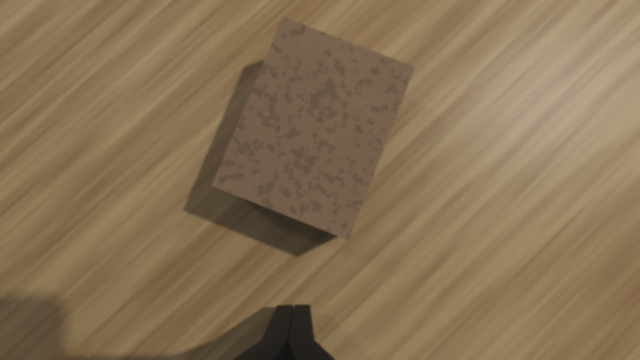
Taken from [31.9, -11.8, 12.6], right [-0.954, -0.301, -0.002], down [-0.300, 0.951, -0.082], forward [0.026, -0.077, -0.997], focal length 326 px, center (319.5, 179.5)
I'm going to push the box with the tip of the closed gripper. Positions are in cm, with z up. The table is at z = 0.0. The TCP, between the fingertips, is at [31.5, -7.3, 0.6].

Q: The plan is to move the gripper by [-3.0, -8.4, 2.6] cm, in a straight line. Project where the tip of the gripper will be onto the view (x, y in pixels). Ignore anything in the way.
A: [471, 114]

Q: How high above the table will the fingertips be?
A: 3.2 cm

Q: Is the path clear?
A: No.
